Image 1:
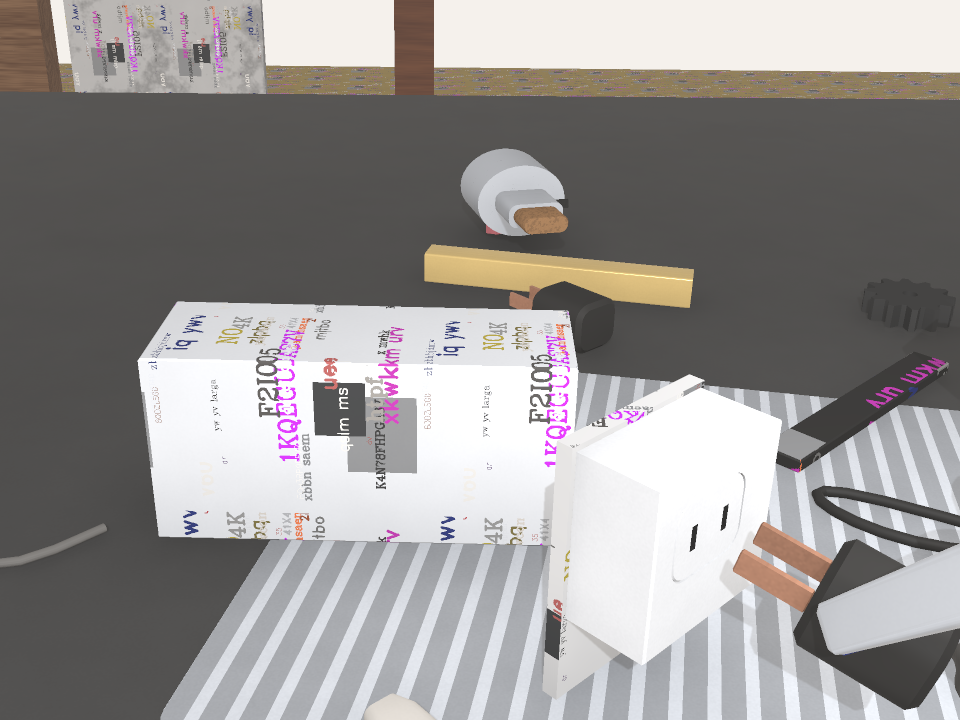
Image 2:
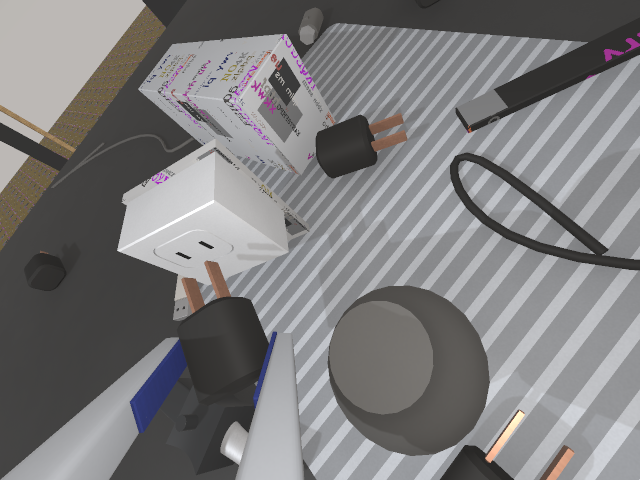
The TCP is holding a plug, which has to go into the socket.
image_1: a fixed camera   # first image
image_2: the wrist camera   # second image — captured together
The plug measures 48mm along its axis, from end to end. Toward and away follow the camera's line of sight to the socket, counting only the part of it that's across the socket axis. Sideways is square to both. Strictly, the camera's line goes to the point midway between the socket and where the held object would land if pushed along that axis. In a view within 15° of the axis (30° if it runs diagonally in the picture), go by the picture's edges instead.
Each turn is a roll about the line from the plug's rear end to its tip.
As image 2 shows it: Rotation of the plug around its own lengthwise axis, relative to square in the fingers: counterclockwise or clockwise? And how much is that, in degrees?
counterclockwise, 22°
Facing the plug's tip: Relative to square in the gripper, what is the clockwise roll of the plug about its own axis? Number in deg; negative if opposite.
22
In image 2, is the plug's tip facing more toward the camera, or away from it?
away
